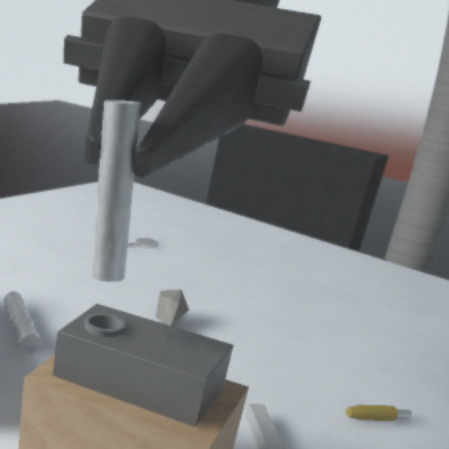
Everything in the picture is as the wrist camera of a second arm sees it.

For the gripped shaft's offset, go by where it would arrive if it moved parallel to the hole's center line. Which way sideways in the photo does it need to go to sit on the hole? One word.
right

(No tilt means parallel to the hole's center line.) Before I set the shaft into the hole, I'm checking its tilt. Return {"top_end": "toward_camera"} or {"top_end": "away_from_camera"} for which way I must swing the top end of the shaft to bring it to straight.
{"top_end": "toward_camera"}

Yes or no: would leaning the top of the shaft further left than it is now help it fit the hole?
no

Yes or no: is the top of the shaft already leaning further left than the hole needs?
yes

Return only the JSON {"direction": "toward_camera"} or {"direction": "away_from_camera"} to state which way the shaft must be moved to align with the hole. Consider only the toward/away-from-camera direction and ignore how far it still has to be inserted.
{"direction": "away_from_camera"}

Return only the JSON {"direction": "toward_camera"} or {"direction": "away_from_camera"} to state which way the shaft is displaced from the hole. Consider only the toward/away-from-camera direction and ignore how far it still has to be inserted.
{"direction": "toward_camera"}
